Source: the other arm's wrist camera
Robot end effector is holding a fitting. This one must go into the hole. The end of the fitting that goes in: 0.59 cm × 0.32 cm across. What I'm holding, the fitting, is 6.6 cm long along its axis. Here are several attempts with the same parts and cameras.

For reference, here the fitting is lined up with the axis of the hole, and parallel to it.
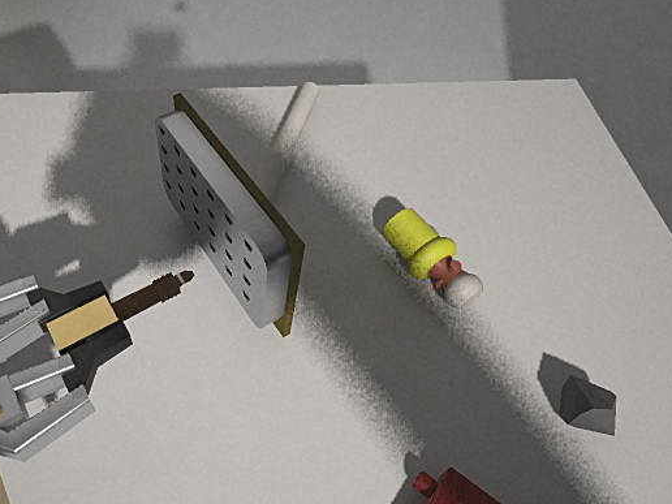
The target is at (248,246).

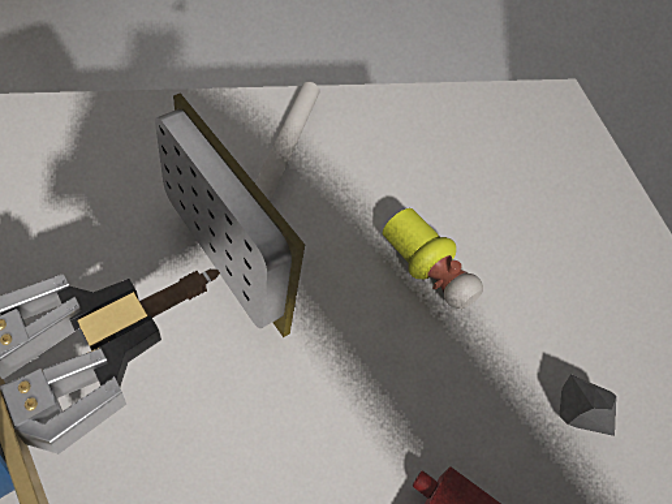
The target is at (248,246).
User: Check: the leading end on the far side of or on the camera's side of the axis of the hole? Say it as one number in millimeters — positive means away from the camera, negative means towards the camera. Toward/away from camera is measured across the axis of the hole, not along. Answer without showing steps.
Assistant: 3.3
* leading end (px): (219,271)
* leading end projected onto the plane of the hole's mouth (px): (250,255)
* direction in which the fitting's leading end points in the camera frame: [0.86, -0.40, 0.33]

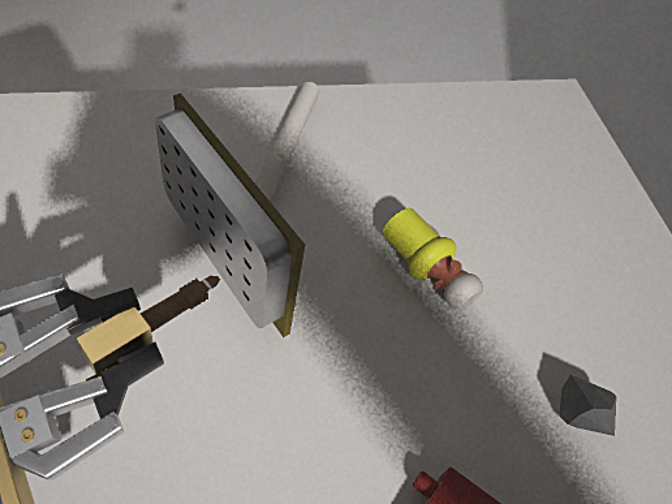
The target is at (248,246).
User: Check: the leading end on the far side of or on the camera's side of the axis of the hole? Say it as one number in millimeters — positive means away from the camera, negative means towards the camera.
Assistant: -4.6
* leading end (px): (219,278)
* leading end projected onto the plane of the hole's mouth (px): (257,258)
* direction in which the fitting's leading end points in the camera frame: [0.80, -0.43, 0.41]

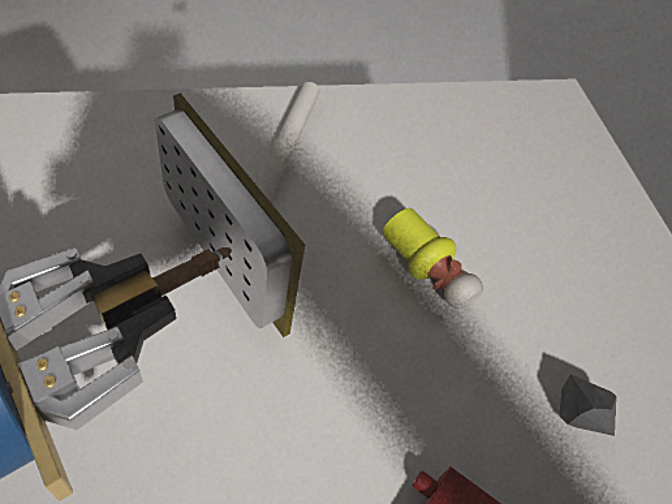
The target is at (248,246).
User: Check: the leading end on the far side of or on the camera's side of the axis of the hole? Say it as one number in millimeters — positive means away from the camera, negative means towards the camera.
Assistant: 1.9
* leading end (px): (230,249)
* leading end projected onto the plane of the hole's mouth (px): (244,242)
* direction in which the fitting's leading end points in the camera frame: [0.86, -0.40, 0.33]

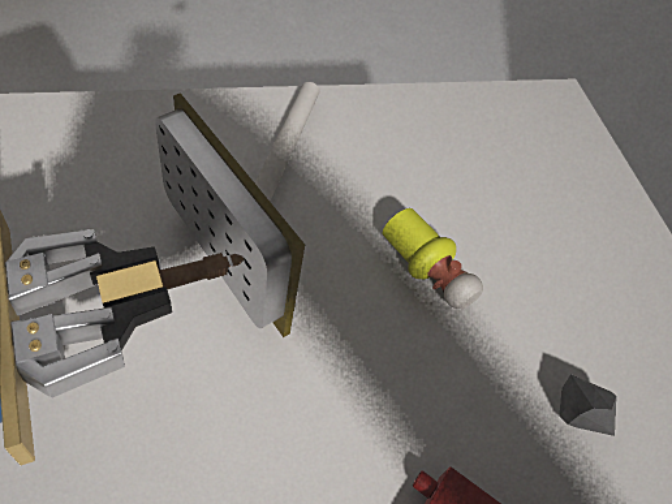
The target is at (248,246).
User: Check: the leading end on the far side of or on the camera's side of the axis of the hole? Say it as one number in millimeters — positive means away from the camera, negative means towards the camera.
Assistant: -2.4
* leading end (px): (243,258)
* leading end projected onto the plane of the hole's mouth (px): (253,253)
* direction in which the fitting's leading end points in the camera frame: [0.95, -0.23, 0.20]

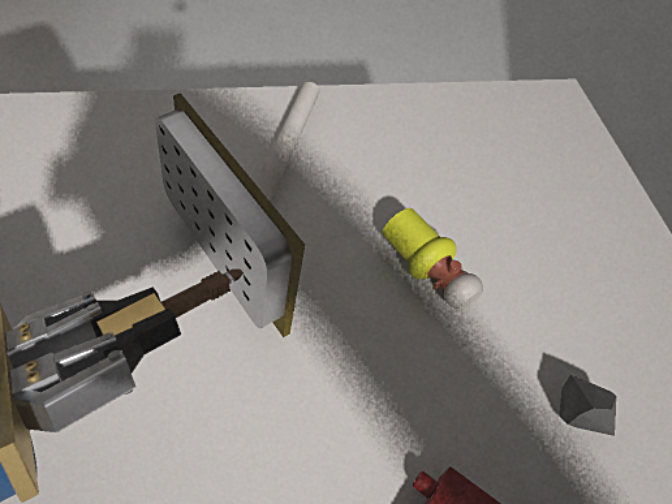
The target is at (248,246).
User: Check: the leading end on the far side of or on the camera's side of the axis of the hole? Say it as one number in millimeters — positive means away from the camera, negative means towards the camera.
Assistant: -8.3
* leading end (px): (242,271)
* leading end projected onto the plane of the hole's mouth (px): (262,261)
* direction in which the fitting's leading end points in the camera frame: [0.86, -0.40, 0.33]

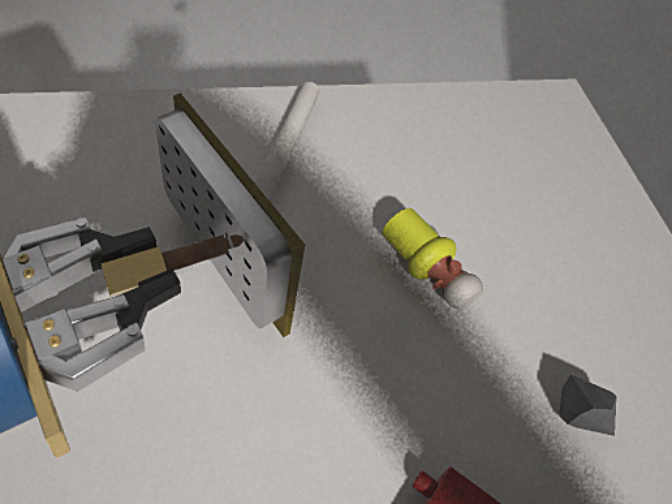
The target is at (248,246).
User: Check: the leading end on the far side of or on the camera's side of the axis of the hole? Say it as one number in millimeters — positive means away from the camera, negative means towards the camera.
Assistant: 1.0
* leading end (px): (242,238)
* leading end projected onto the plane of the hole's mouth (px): (243,238)
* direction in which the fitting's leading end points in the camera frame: [0.93, -0.26, 0.26]

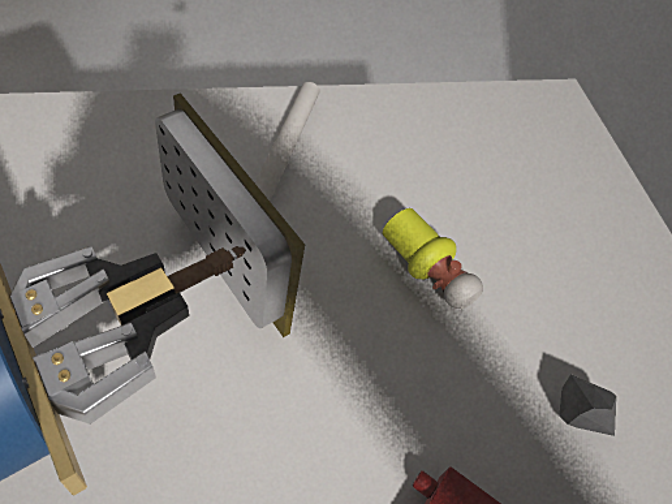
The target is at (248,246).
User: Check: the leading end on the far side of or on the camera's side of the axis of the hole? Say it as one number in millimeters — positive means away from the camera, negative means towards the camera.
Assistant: 1.2
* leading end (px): (245,249)
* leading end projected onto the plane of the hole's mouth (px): (248,247)
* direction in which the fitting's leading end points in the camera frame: [0.87, -0.39, 0.31]
